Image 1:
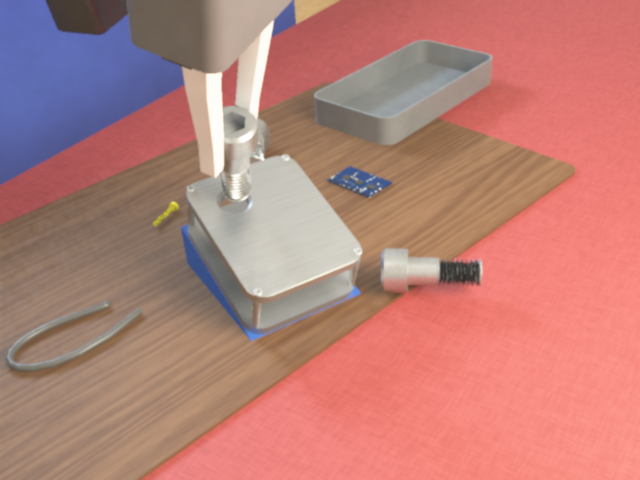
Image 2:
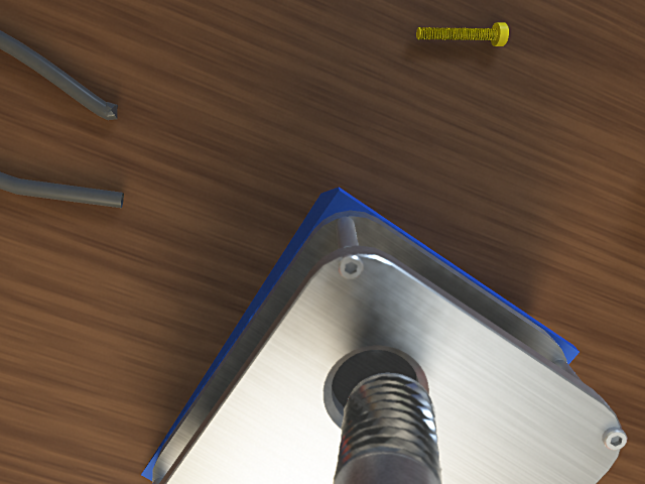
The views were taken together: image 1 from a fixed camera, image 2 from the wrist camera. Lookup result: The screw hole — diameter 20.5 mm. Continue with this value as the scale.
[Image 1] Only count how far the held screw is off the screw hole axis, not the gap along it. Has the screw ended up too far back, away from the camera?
Yes
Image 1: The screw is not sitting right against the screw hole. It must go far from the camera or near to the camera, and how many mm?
Near to the camera, by 2.2 mm.
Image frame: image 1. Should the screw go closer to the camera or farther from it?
Closer
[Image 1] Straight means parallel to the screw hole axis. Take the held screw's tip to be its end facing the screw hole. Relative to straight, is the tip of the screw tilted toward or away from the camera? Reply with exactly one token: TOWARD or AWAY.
AWAY
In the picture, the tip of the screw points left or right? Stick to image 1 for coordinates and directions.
right
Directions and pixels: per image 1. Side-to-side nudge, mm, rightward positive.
-1.1 mm
